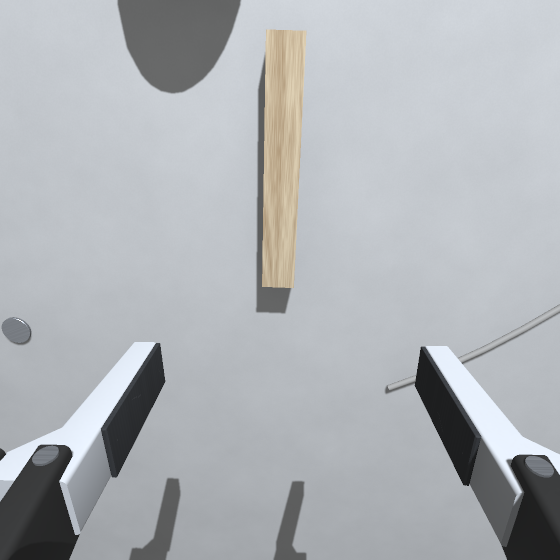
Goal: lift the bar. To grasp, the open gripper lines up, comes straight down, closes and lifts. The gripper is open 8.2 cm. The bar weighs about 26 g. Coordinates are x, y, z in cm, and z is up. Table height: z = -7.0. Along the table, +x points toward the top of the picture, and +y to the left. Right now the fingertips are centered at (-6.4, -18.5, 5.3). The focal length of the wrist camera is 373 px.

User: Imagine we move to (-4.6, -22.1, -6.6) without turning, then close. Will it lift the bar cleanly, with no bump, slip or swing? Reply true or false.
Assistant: false
